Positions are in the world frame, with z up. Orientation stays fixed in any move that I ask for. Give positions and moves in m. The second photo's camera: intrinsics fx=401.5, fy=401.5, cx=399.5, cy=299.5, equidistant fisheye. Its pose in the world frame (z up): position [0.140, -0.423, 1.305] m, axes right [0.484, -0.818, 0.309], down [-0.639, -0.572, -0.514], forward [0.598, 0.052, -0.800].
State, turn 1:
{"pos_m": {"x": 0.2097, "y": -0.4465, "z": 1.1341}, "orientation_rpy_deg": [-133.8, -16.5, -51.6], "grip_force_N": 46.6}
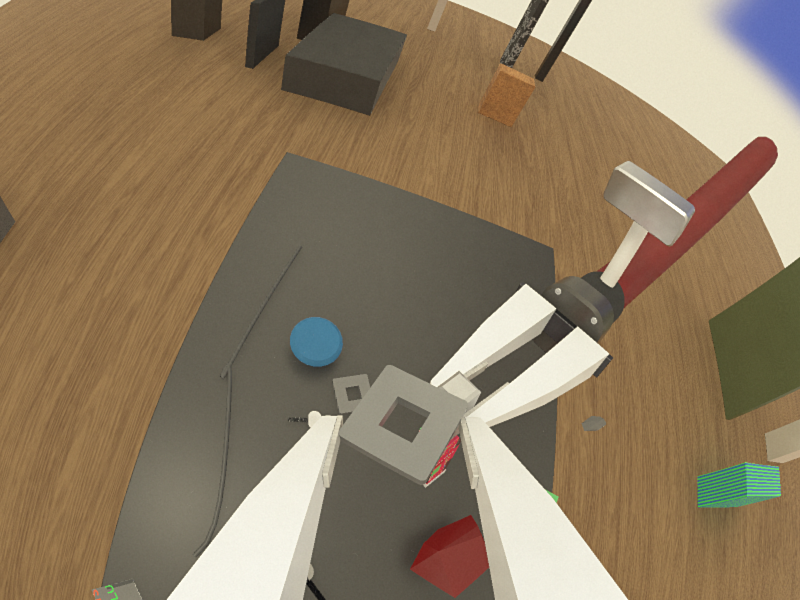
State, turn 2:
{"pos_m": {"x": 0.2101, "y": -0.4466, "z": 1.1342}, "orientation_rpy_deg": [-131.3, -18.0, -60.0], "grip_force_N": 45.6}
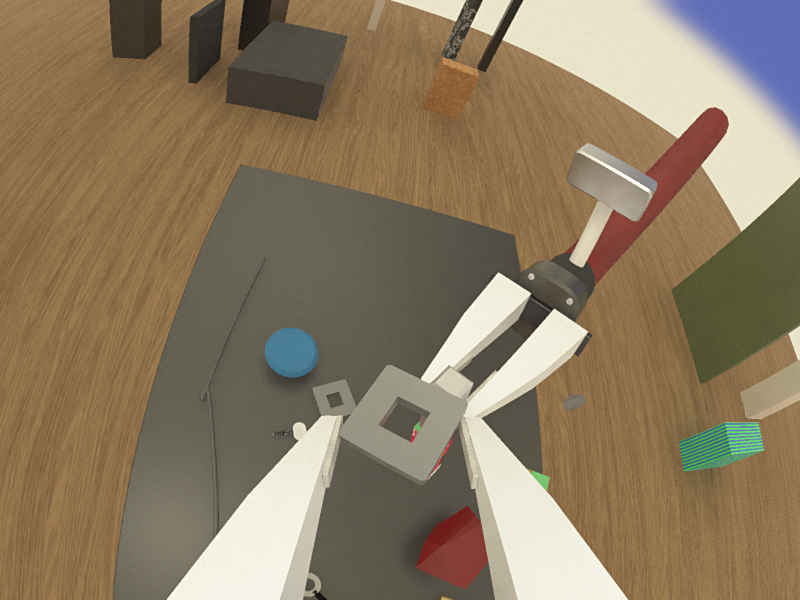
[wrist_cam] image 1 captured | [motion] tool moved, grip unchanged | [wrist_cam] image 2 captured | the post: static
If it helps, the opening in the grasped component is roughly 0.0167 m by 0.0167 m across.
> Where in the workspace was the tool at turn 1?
{"x": 0.2097, "y": -0.4465, "z": 1.1341}
